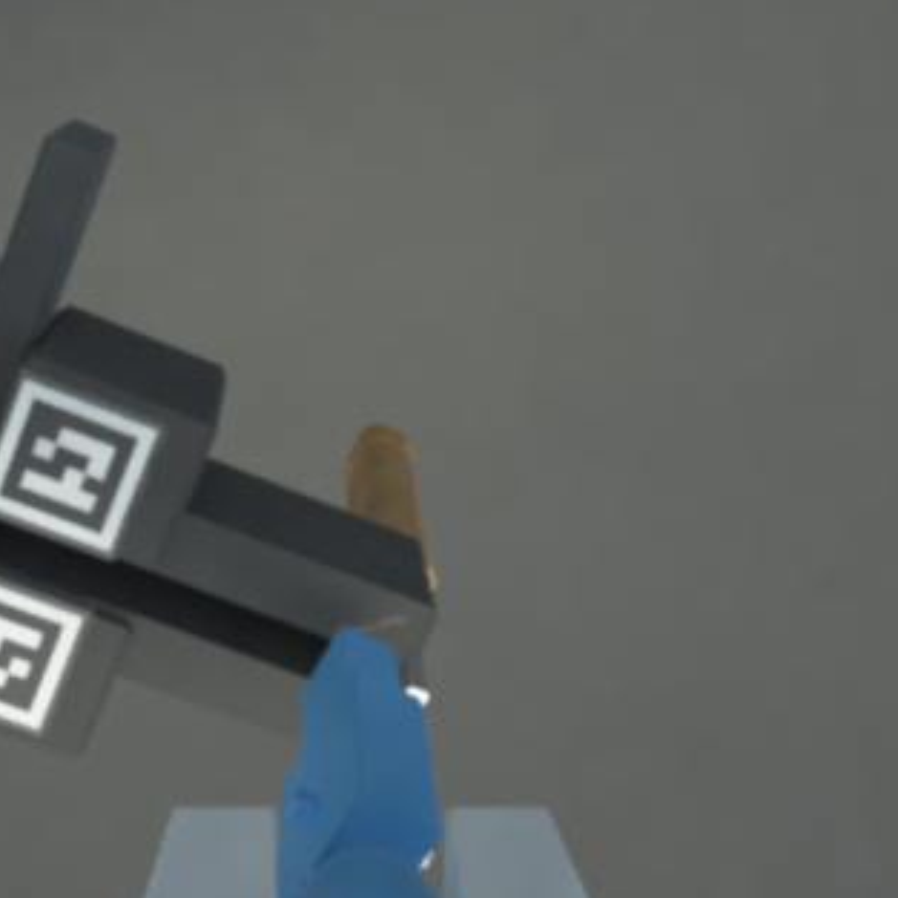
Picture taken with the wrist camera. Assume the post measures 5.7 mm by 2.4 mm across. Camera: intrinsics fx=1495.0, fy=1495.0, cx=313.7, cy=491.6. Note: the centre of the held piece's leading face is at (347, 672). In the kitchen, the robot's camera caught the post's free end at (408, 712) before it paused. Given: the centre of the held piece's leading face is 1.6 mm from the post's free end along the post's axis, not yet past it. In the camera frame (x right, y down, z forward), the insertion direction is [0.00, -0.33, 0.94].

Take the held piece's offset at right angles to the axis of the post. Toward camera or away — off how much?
6.4 mm toward the camera.
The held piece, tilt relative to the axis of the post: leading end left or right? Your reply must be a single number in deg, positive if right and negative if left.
0
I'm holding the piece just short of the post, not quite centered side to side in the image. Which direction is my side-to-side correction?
Rightward.
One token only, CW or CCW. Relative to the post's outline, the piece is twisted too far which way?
CW
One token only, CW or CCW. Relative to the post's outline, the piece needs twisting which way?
CCW
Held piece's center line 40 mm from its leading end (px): (357, 878)
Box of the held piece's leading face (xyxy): [299, 622, 396, 721]
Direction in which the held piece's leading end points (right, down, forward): [0.00, -0.33, 0.94]
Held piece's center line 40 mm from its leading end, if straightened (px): (357, 878)
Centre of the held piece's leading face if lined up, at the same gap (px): (409, 718)
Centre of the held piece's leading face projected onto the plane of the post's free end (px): (347, 666)
